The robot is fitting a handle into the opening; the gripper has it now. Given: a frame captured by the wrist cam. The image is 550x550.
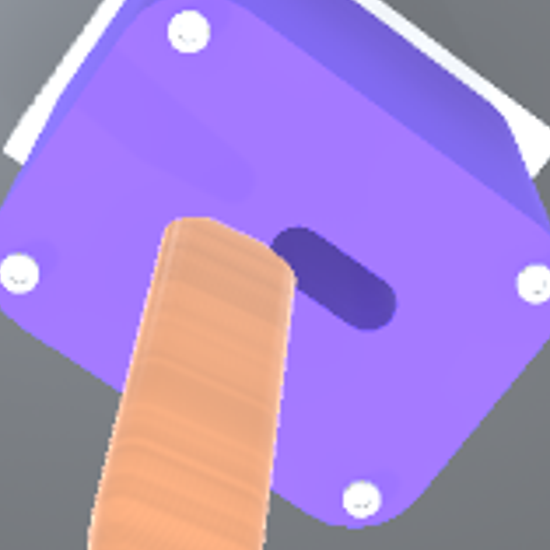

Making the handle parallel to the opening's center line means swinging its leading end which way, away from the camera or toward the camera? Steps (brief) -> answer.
Leading end at (232, 242)
50 mm back along its center line: (182, 514)
If it were straight, that would be at (211, 421)
The difference has a component of 98.3 px away from the camera
At about 10.85 px/mm, that's 98.3 / 10.85 = 9.1 mm
Its rear end leans asin(9.1 / 50) = 10° that way, so its leading end points toward the camera
Answer: Away
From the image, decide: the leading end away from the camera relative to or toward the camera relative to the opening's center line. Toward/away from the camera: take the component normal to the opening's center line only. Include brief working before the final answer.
Leading end at (232, 242), opening at (333, 279)
Gap along the axis ≈ 10.0 mm
Pushed straight in, it lands at (235, 215)
Its miss has a component of 59.7 px toward the camera
Scale that way ≈ 8.51 px/mm
Offset = 59.7 / 8.51 = 7.0 mm
Answer: Toward
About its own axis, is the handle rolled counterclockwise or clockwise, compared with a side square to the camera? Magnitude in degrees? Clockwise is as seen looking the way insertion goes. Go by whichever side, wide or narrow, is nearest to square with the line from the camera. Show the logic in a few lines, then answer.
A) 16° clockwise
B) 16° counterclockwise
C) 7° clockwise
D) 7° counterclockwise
Across its leading end, its midline runs from (194, 224) to (270, 260)
Square to the camera, that would run from (191, 234) to (273, 250)
So it's rolled about 16° clockwise
Answer: A
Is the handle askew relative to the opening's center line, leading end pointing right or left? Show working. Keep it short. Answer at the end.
Leading end at (232, 242)
50 mm back along its center line: (182, 514)
If it were straight, that would be at (211, 421)
The difference has a component of 29.0 px left
At about 11.96 px/mm, that's 29.0 / 11.96 = 2.4 mm
Its rear end leans asin(2.4 / 50) = 3° that way, so its leading end points right
Answer: Right
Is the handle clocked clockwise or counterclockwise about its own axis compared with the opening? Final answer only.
Counterclockwise
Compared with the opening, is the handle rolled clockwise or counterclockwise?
Counterclockwise
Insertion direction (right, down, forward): [-0.06, -0.41, 0.91]
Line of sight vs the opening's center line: 18°
